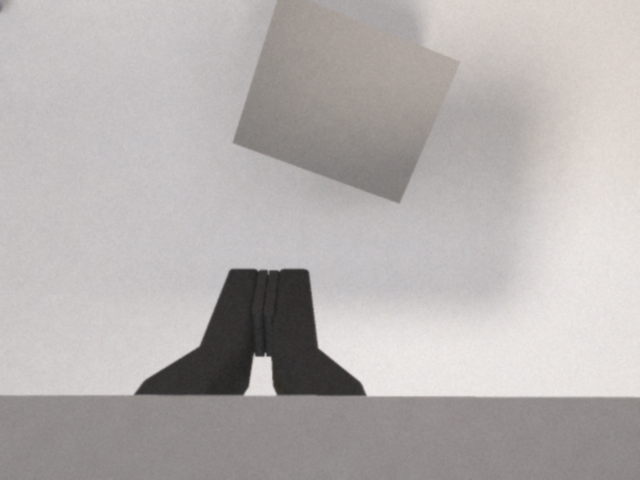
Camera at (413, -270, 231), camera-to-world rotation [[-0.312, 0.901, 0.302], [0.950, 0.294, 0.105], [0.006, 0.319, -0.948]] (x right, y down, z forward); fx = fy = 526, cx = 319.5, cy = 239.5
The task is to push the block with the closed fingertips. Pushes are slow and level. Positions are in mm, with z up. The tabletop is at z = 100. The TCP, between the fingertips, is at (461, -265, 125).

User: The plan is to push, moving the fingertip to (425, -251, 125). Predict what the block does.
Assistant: It slides, and turns counterclockwise by about 30° (seen from above).

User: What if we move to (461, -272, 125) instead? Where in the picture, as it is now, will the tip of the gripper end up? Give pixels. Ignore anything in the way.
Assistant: (238, 280)

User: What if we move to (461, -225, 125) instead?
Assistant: (439, 340)

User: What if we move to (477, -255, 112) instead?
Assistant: (295, 334)

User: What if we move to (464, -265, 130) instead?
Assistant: (264, 310)

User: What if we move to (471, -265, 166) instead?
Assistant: (229, 455)
